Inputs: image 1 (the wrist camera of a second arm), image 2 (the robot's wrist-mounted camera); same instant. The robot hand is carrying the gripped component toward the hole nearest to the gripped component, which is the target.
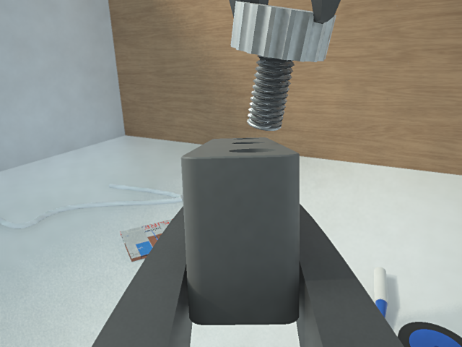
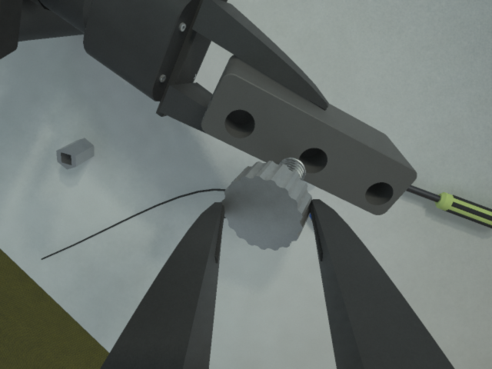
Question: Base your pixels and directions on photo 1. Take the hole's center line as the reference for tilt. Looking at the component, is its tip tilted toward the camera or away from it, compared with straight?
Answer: away
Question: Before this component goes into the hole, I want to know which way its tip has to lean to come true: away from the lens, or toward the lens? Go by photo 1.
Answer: Toward the lens
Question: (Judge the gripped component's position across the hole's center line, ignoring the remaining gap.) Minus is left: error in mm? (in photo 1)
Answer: 7.5 mm
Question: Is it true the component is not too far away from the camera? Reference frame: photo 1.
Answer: Yes
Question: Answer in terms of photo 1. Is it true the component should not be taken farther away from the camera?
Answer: No
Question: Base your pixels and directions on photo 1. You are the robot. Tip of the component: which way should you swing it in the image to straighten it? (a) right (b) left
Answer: a
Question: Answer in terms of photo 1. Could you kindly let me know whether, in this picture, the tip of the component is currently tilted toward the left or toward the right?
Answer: The tip is tilted toward the left.
